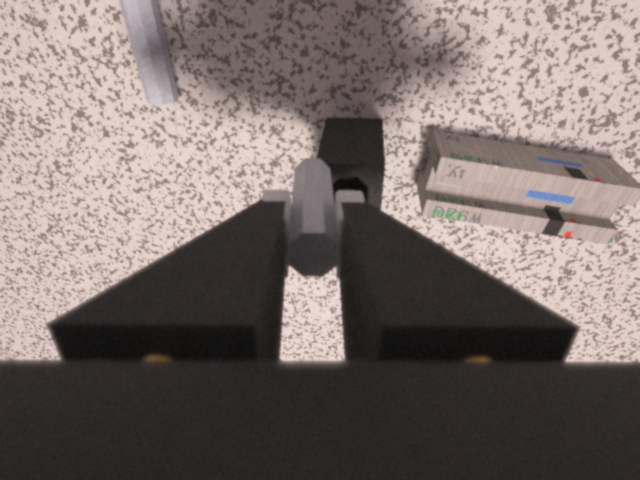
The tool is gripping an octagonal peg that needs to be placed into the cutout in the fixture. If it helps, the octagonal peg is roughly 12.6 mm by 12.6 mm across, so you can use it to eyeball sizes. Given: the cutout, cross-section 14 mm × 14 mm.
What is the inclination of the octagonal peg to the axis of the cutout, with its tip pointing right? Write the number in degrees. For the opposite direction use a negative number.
-6

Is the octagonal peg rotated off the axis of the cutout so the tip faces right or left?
left

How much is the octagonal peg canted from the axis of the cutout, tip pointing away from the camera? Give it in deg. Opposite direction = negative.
8

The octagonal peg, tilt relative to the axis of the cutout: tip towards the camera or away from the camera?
away

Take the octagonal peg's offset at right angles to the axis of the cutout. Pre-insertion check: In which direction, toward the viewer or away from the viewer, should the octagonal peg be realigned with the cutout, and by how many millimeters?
Away from the viewer, 7.3 mm

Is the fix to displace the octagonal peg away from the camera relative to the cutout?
Yes

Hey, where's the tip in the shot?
(312, 175)

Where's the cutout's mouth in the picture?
(348, 194)

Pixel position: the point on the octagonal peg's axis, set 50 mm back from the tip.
(313, 246)

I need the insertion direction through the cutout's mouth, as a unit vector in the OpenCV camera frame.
[0.10, -0.59, 0.80]

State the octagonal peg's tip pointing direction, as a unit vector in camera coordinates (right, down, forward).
[-0.02, -0.50, 0.87]

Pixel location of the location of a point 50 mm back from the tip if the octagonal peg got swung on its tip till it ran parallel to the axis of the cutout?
(290, 264)

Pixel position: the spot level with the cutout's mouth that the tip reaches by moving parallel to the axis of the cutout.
(313, 170)
